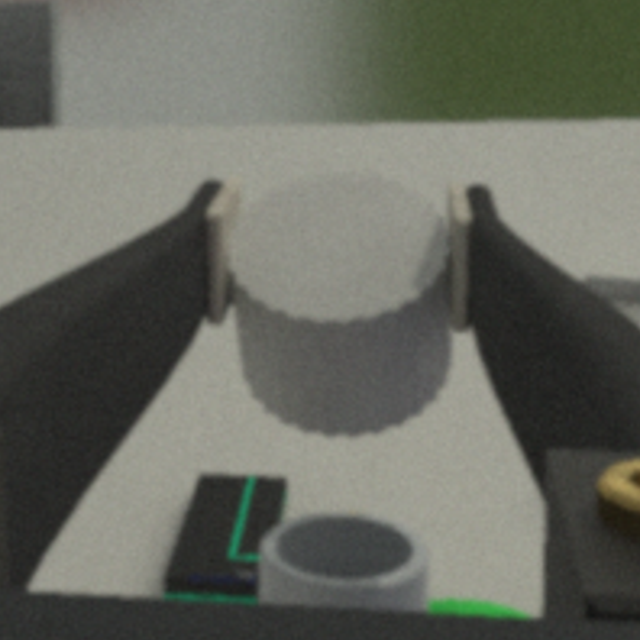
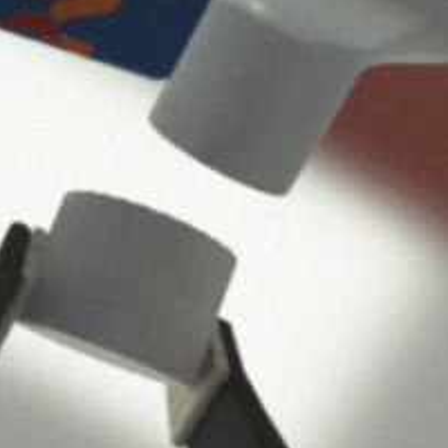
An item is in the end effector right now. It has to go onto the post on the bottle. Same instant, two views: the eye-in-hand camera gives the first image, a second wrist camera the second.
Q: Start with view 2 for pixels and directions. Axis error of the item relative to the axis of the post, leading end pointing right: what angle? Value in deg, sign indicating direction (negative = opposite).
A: -7
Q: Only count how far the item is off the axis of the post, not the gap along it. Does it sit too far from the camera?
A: Yes.
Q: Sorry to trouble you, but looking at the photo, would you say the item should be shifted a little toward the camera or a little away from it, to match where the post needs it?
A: toward
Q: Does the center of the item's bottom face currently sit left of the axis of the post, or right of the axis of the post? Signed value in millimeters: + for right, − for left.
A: -3.0
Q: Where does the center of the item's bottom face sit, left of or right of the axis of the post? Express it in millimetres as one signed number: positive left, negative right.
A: 3.0
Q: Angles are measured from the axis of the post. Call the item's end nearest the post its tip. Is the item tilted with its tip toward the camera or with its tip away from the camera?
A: It's tilted 27° with its tip away from the camera.
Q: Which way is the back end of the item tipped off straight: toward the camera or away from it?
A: The back end is tipped toward the camera.
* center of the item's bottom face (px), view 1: x=346, y=356
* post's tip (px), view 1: x=344, y=546
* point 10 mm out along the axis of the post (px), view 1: x=344, y=465
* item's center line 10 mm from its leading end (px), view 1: x=341, y=300
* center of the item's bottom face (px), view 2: x=150, y=229
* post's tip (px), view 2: x=216, y=157
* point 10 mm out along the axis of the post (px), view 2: x=178, y=225
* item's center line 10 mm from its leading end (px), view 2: x=125, y=292
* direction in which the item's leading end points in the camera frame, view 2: [0.36, -0.91, 0.21]
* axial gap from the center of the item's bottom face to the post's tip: 17.1 mm
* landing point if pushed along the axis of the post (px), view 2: x=206, y=127
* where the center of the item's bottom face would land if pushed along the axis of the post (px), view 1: x=345, y=481
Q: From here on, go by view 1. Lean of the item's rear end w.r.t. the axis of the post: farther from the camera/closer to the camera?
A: closer
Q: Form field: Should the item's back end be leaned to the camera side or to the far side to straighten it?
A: The back end should be leaned 28° to the far side.
